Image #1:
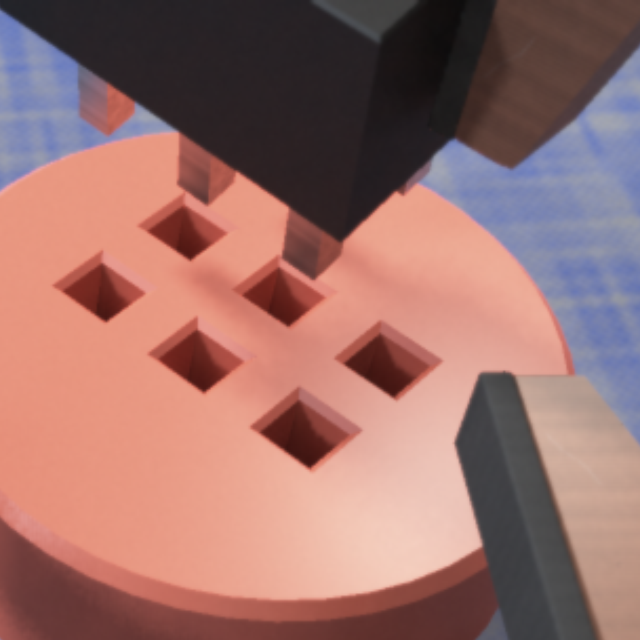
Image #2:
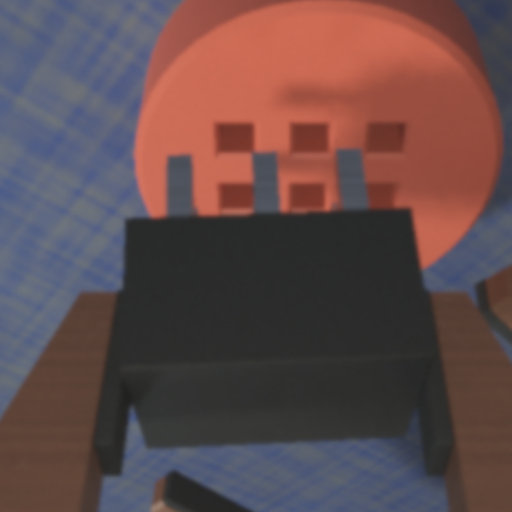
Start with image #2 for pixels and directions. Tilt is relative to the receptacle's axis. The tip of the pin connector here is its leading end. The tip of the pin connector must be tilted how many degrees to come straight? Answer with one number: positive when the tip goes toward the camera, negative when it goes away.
-12°
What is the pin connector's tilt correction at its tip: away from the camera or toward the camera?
The tip needs 12° away from the camera.
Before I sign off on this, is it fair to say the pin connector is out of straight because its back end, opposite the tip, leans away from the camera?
Yes
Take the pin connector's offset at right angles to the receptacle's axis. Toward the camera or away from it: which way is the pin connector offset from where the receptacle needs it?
Toward
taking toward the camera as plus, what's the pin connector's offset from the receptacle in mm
+6.9 mm
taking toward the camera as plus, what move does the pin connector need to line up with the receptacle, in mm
-6.9 mm
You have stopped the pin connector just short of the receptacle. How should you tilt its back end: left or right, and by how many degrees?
Left, 3°
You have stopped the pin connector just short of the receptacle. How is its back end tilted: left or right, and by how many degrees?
Right, 3°
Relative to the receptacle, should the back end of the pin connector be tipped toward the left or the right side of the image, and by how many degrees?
Toward the left side, 3 degrees
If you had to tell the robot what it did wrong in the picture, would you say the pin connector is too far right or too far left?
I'd say it's too far left.
